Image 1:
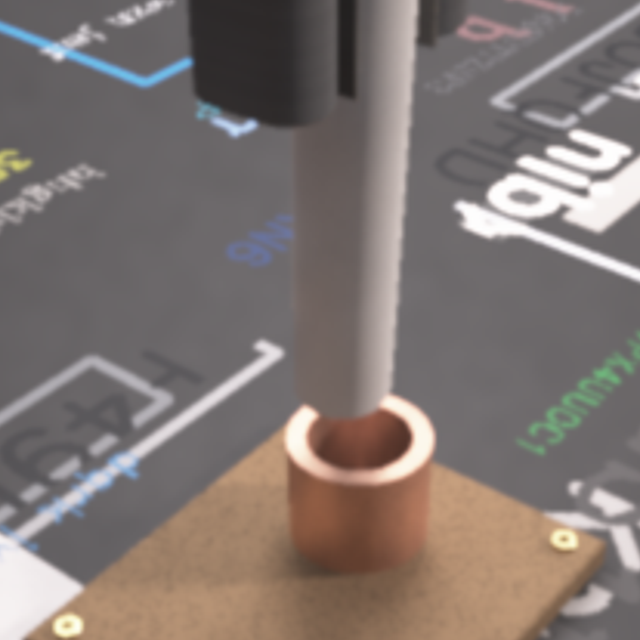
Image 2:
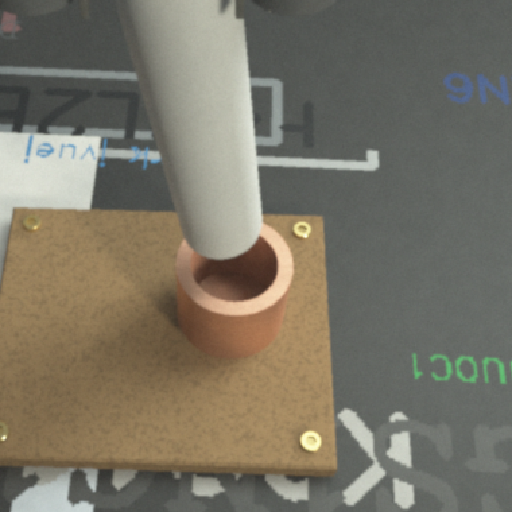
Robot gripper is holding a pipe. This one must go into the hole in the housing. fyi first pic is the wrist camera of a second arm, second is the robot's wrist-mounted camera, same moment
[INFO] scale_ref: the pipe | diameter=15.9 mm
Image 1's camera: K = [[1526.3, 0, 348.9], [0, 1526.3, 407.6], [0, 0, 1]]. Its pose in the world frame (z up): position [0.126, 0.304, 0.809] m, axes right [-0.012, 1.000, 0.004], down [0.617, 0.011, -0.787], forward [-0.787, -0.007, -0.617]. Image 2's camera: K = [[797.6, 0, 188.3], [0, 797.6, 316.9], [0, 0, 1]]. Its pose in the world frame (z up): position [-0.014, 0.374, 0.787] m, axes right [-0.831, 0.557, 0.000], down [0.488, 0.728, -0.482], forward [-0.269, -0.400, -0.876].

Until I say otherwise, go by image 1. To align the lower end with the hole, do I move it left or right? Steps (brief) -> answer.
Lower end at (341,382), hole at (359,436)
Gap along the axis ≈ 12.6 mm
Pushed straight in, it lands at (341,443)
Its miss has a component of 17.8 px left
Scale that way ≈ 5.98 px/mm
Offset = 17.8 / 5.98 = 3.0 mm
Answer: right
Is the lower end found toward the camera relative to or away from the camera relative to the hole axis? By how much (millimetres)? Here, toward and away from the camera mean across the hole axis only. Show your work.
Image 1: lower end at (341,382), hole at (359,436)
Image 2: lower end at (221,222), hole at (234,264)
Let g be the gap along the axis, d the offset away from image 1's camera, and s the offset to the right in image 1
s ≈ -3.0 mm
In image 1 it looks 8.7 mm out along the axis: 0.78 g + 0.63 d = 8.7
In image 2 it looks -3.3 mm across the axis (right is positive): 0.76 d + 0.65 s = -3.3
Solving: g = 12.6 mm, d = -1.8 mm
Answer: toward, 1.8 mm
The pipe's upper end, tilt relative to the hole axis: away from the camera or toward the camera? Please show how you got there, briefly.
Lower end at (341,382)
50 mm back along its center line: (350,135)
If it were straight, that would be at (342,101)
The difference has a component of 28.9 px toward the camera
At about 3.35 px/mm, that's 28.9 / 3.35 = 8.6 mm
Its upper end leans asin(8.6 / 50) = 10° that way, so its lower end points away from the camera
Answer: toward
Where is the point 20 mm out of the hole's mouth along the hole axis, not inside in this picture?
(360,339)
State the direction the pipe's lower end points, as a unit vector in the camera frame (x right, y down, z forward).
[-0.03, 0.67, 0.74]
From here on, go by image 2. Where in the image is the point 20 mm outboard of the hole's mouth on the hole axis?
(239,206)
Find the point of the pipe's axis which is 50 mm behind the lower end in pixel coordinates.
(188,48)
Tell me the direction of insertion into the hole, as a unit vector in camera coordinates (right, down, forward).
[0.00, 0.48, 0.88]
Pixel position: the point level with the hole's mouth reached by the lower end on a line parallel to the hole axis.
(219,258)
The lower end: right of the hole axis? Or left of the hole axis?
left
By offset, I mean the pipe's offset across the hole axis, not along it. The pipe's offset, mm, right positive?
-3.2 mm
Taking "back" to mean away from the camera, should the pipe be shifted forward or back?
forward
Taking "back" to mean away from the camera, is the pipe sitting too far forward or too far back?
too far back
